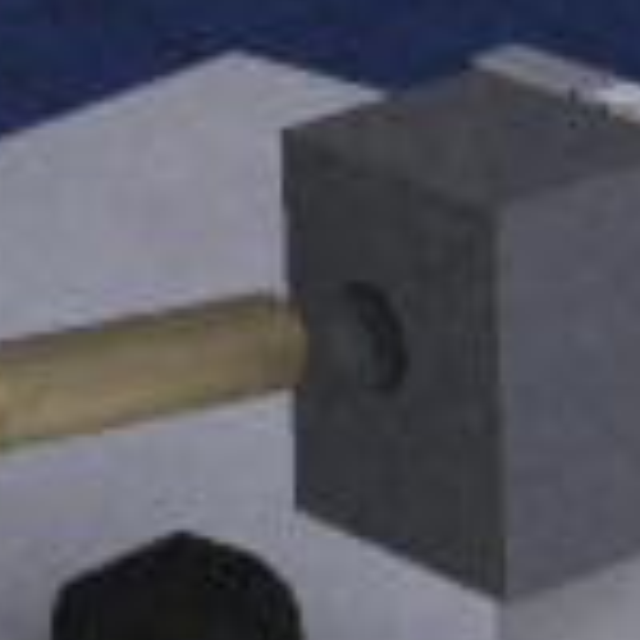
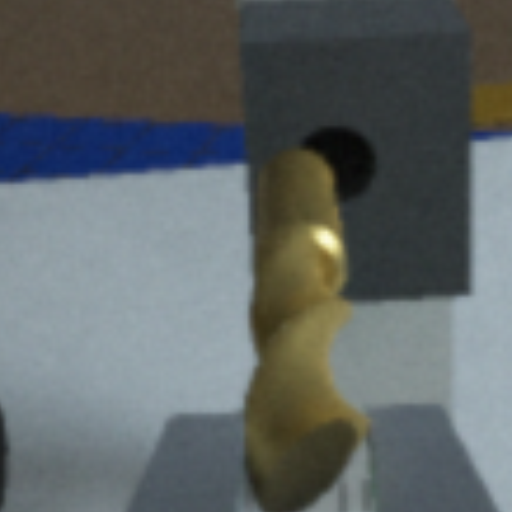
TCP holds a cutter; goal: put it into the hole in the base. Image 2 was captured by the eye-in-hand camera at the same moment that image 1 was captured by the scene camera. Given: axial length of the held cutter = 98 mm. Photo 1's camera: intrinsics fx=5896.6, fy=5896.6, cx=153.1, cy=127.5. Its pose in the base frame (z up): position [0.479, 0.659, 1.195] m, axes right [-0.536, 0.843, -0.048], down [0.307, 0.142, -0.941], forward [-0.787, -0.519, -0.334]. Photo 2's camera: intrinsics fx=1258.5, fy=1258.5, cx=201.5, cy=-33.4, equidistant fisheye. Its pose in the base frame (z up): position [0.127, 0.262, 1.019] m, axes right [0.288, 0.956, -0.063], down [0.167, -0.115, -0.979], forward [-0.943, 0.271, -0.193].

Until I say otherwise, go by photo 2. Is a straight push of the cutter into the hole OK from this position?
No. Swing the cutter's tail end 6.5° away from the camera, pivoting on its leading end. Shift the cutter 6.7 mm right. Then slide it straight in.
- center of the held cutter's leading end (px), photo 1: (279, 340)
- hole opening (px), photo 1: (368, 338)
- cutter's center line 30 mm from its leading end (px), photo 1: (69, 382)
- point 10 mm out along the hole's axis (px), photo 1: (299, 361)
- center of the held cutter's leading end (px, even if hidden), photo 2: (295, 183)
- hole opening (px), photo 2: (335, 164)
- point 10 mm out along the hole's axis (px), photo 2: (338, 186)
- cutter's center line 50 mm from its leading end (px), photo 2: (300, 287)
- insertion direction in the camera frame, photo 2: [0.06, -0.20, 0.98]
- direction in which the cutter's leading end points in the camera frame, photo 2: [0.06, -0.08, 0.99]
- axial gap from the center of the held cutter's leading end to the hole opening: 7.5 mm
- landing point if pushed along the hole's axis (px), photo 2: (294, 167)
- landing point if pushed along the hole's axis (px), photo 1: (330, 323)
